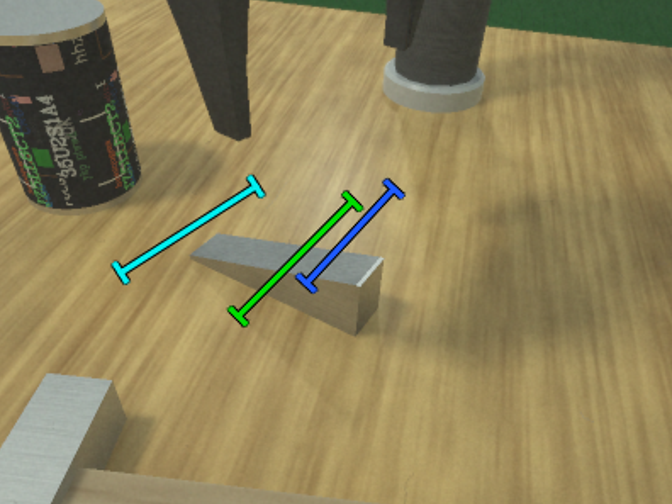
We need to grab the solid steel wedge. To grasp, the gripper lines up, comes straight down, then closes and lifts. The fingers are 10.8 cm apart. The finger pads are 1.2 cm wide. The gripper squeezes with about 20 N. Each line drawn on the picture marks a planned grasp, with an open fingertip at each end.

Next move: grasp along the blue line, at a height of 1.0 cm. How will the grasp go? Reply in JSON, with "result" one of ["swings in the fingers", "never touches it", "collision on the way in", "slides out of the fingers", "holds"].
{"result": "collision on the way in"}
